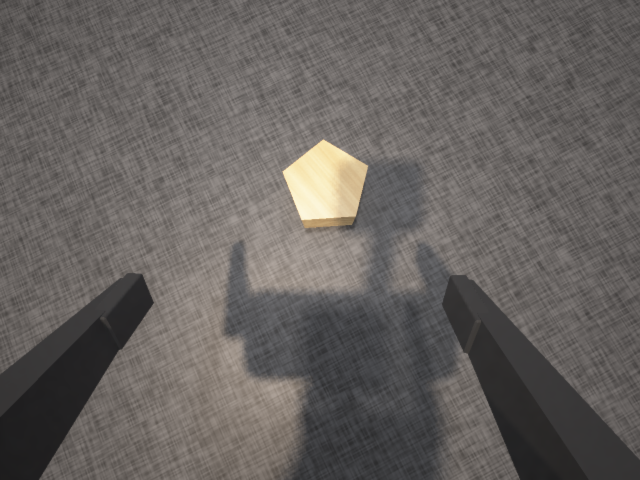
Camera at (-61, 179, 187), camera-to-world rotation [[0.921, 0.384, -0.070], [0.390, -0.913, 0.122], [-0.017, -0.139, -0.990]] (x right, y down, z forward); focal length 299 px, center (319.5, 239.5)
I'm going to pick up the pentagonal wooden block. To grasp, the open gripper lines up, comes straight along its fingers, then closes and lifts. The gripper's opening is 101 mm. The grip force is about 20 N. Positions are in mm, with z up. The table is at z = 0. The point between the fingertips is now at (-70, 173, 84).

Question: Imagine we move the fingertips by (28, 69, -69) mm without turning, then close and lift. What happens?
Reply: A finger hits the pentagonal wooden block on the way in.
